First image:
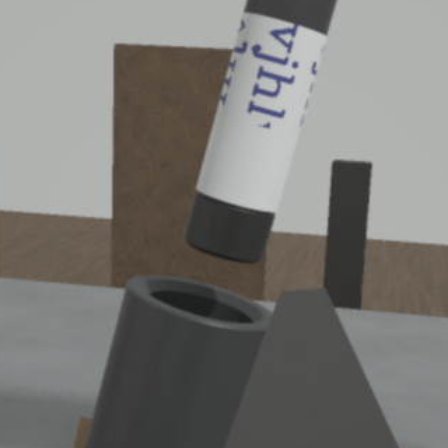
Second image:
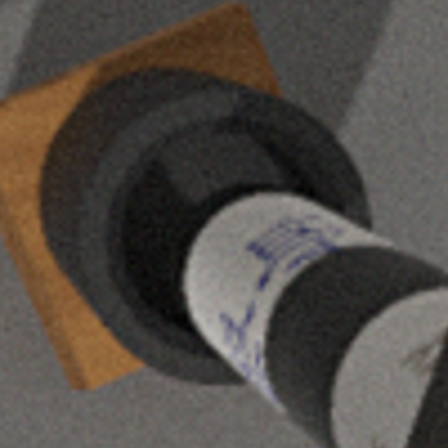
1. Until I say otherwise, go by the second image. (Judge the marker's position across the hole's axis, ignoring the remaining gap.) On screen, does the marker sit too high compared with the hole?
No
